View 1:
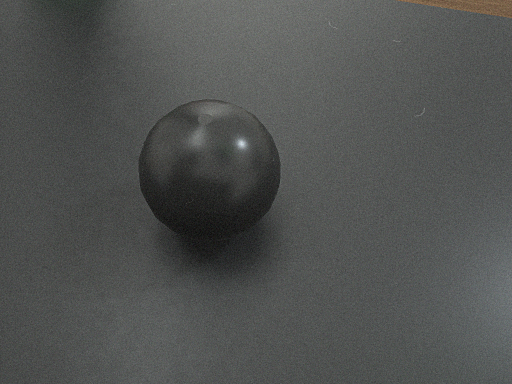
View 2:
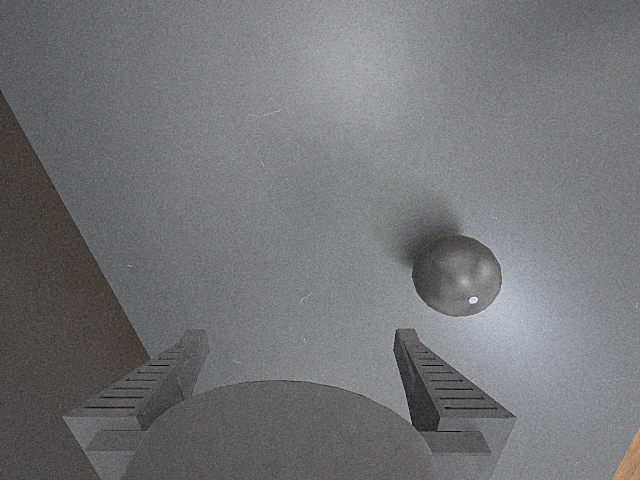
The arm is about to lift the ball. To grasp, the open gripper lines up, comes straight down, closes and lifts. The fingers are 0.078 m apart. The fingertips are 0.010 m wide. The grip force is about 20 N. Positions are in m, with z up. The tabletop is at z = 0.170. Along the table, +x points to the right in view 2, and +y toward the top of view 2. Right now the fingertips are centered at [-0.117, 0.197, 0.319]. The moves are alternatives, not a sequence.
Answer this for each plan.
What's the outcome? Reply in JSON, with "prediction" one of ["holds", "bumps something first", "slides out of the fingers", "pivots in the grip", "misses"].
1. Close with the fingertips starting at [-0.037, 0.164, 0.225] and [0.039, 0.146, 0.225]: {"prediction": "slides out of the fingers"}
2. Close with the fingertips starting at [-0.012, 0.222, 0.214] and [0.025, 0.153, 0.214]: {"prediction": "bumps something first"}
